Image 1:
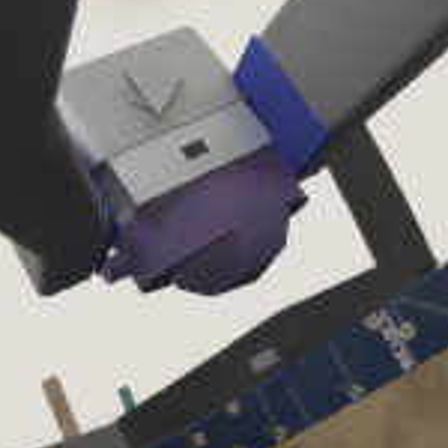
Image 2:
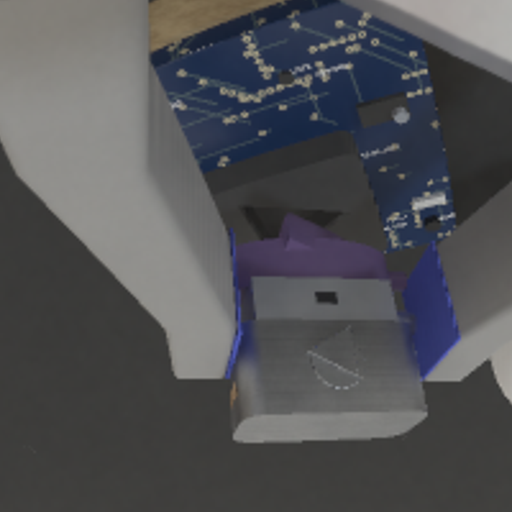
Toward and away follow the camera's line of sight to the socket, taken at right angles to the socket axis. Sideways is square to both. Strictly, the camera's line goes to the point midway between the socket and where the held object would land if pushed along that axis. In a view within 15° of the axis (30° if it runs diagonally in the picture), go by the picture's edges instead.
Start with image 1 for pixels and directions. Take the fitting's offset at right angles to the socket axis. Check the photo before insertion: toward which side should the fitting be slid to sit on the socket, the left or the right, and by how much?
The left, 5.3 mm

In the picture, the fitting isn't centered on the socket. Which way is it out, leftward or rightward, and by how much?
Rightward, 5.3 mm

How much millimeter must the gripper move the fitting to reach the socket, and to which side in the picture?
5.3 mm to the left

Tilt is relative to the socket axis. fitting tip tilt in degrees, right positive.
2.1

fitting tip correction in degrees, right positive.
-2.1

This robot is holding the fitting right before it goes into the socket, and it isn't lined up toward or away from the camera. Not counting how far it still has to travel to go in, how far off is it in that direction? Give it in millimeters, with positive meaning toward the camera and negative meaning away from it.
+8.7 mm

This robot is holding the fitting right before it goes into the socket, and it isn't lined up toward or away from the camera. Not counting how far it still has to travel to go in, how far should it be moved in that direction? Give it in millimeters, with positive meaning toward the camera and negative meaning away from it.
-8.7 mm
